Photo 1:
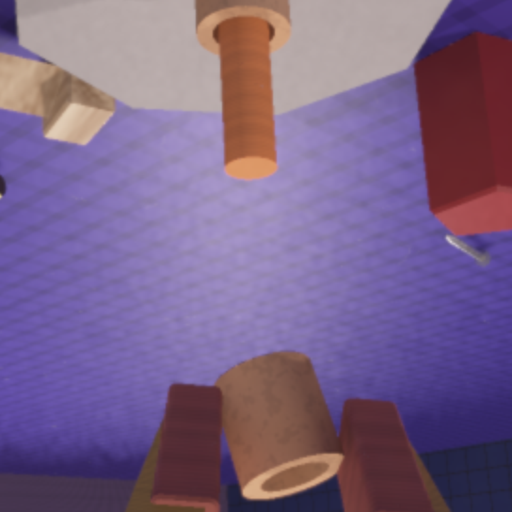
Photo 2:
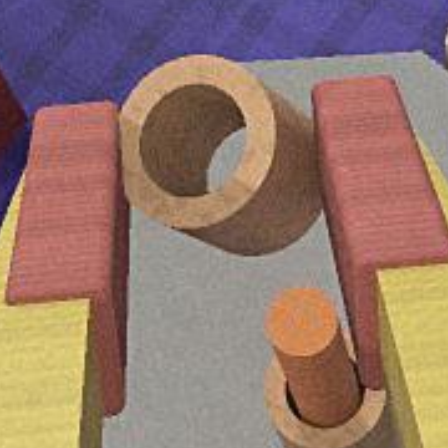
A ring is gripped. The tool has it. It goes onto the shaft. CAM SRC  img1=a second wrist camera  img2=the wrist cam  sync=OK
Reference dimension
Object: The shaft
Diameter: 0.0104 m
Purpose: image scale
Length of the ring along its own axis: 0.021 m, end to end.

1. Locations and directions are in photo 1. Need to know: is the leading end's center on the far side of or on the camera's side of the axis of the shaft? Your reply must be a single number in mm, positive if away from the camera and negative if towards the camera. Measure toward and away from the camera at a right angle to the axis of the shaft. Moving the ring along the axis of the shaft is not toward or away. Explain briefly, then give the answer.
Photo 1: leading end at (261, 375), shaft at (251, 168)
Photo 2: leading end at (256, 176), shaft at (301, 321)
Let g be the gap along the axis, d the offset away from photo 1's camera, and s the offset to the right in photo 1
s ≈ -0.1 mm
In photo 1 it looks 38.8 mm out along the axis: 0.91 g + 0.42 d = 38.8
In photo 2 it looks 18.0 mm out along the axis: 0.36 g + 0.93 d + 0.1 s = 18.0
Solving: g = 41.0 mm, d = 3.5 mm
Answer: 3.5

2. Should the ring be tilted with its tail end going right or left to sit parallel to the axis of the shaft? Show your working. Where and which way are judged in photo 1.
Leading end at (261, 375)
20 mm back along its center line: (293, 474)
If it were straight, that would be at (267, 483)
The difference has a component of 27.1 px right
At about 5.52 px/mm, that's 27.1 / 5.52 = 4.9 mm
Its tail end leans asin(4.9 / 20) = 14° that way, so its leading end points left
Answer: left

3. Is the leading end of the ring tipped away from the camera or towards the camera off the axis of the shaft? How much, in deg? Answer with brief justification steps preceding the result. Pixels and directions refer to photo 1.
If it were straight, the ring would be seen about 78° from end-on
It's seen about 68° from end-on
Its tail end leans 78 - 68 = 10° towards the camera, so its leading end points away from the camera
Answer: 10° away

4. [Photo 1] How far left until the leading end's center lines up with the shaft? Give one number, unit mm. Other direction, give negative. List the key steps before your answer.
Leading end at (261, 375), shaft at (251, 168)
Gap along the axis ≈ 41.1 mm
Pushed straight on, it lands at (250, 175)
Its miss has a component of 0.6 px left
Scale that way ≈ 5.03 px/mm
Offset = 0.6 / 5.03 = 0.1 mm
Answer: -0.1
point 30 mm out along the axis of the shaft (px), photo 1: (258, 314)
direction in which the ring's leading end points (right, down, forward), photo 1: [-0.30, -0.85, 0.44]
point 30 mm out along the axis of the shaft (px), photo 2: (272, 237)
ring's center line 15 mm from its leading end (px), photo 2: (211, 150)
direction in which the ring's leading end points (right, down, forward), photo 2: [0.36, 0.33, 0.87]
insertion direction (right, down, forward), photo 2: [0.16, 0.55, 0.82]
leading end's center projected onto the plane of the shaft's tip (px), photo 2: (297, 299)

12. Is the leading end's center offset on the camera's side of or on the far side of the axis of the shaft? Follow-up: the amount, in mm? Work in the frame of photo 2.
3.3 mm to the far side

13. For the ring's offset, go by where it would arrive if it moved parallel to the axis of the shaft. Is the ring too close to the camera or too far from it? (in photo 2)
Too far

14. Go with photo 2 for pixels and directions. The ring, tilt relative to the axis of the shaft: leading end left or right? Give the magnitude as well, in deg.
15° right
